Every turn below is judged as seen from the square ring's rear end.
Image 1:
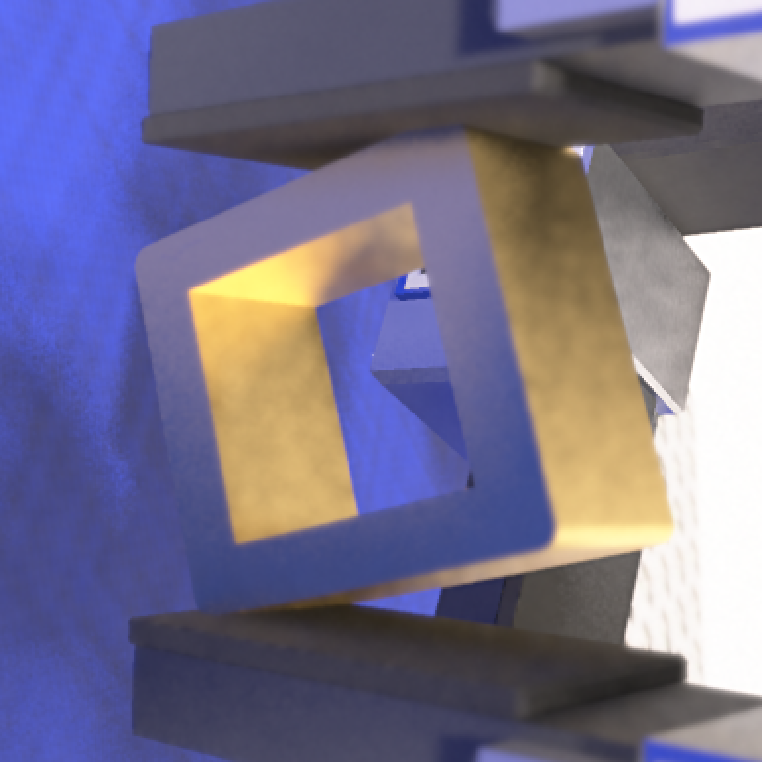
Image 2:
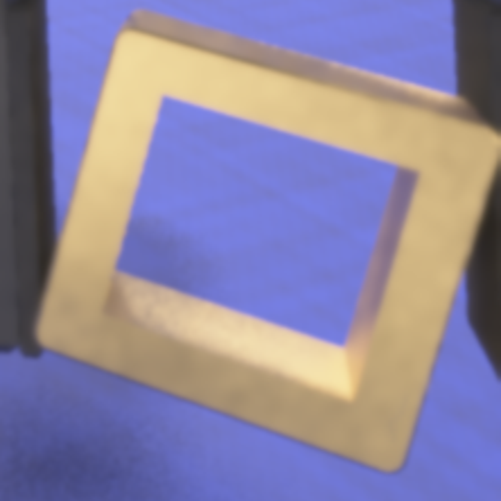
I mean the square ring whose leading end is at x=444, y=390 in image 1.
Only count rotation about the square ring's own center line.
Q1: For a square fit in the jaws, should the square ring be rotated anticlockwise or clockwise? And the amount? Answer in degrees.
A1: 16.5 deg clockwise
